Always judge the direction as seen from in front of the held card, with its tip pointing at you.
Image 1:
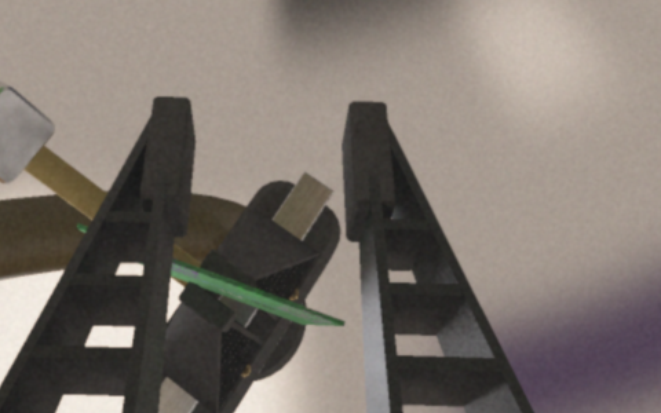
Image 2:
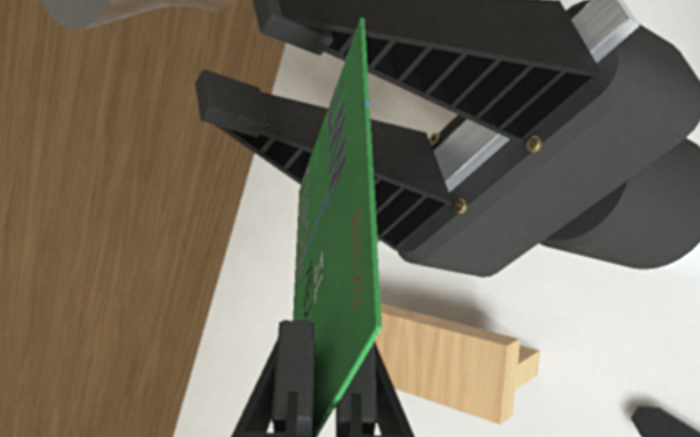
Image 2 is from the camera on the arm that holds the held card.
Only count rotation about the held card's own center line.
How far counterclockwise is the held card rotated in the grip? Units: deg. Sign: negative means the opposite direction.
+16
